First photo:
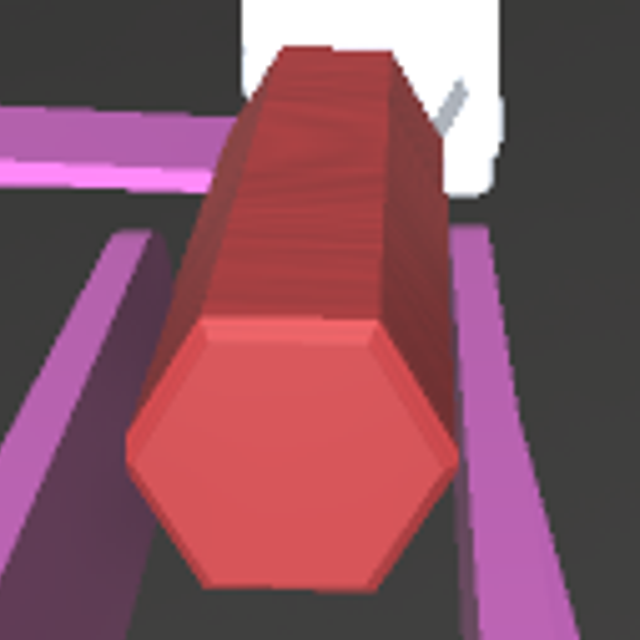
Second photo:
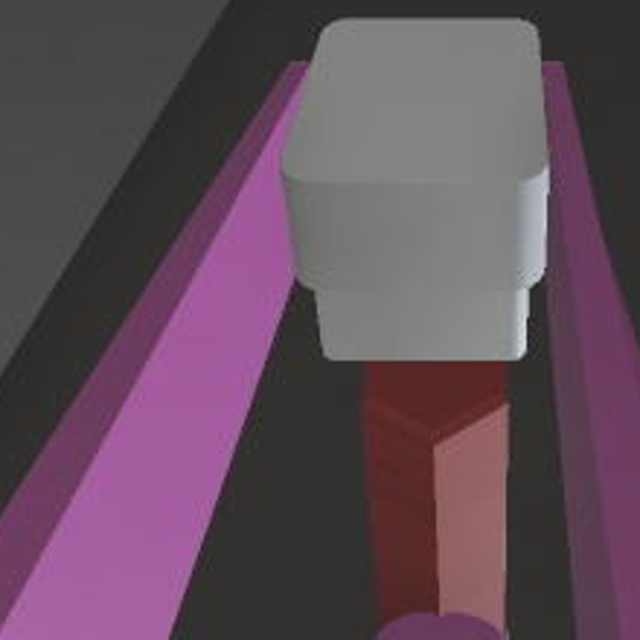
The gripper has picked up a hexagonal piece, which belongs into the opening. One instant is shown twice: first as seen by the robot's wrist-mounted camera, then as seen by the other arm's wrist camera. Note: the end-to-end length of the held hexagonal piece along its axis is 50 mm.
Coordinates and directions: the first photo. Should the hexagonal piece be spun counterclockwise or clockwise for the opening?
Counterclockwise

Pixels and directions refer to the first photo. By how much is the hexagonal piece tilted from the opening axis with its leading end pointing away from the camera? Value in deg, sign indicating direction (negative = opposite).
-1

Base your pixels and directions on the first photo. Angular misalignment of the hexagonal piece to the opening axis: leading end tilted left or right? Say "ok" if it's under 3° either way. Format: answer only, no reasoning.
ok

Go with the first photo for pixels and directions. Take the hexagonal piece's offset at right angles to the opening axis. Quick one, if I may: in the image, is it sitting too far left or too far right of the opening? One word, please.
left

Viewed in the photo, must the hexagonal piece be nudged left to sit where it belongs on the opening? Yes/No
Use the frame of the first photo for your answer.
No
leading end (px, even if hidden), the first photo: (335, 134)
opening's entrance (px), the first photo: (369, 95)
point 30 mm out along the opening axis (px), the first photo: (358, 224)
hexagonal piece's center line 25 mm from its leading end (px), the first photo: (317, 260)
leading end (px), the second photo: (435, 361)
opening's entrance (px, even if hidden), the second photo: (431, 271)
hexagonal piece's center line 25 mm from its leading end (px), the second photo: (439, 498)
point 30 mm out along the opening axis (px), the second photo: (439, 447)
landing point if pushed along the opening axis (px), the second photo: (432, 290)
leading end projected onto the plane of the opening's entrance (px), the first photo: (341, 93)
